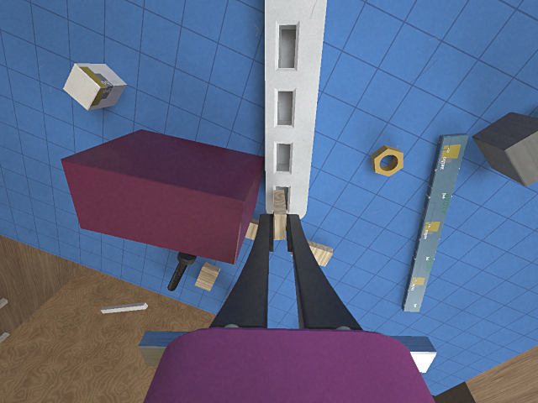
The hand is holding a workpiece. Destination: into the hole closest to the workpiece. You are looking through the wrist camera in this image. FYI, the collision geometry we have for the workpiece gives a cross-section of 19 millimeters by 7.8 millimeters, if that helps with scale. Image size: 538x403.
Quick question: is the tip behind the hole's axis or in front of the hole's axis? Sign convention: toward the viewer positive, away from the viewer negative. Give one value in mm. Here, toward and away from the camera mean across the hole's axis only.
1.1
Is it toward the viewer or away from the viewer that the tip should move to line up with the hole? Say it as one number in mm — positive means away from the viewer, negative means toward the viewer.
1.1
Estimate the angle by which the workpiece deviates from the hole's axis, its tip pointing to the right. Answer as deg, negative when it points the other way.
-6
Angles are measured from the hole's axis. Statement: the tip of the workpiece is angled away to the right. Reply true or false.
false
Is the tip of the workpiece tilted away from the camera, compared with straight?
Yes
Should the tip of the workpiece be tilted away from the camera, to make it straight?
No
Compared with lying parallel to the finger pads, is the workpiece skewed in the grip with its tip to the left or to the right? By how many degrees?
0°
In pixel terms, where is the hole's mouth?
x=281, y=199
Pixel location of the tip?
x=278, y=200
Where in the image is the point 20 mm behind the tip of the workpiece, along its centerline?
x=279, y=214
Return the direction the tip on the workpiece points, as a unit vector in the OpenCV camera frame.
[0.02, -0.47, 0.88]
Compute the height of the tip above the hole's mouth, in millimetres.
4.7
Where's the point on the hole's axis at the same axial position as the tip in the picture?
x=281, y=202
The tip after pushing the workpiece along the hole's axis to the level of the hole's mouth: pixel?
x=279, y=198
